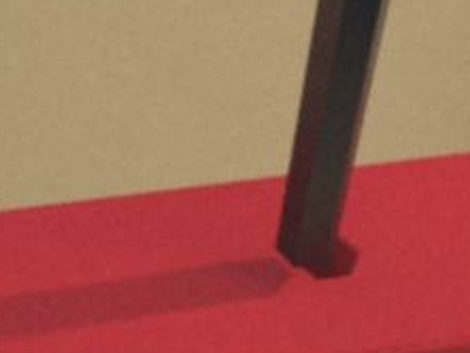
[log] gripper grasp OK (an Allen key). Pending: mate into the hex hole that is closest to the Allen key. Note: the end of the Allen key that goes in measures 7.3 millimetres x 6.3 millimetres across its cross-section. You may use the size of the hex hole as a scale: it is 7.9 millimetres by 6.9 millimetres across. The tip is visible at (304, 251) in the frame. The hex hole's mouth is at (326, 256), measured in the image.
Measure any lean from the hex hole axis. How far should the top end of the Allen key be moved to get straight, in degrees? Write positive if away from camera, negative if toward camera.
-2°

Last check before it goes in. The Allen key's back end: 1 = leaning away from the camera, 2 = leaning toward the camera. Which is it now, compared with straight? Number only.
1

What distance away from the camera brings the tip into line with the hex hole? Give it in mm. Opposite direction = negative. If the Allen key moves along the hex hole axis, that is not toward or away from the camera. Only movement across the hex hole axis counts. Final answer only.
2.4

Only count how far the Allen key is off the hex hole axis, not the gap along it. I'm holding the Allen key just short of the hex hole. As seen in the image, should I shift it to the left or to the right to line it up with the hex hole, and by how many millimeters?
To the right, 2.7 mm

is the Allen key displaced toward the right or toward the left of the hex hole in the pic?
toward the left

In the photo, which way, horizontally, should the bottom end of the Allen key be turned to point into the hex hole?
Right

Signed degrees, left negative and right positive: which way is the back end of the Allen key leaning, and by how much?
+8°
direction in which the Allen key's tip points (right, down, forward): [-0.12, 0.73, 0.67]
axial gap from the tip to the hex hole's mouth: 3.1 mm
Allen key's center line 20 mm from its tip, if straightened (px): (305, 118)
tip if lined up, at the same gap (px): (327, 237)
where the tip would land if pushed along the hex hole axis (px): (304, 269)
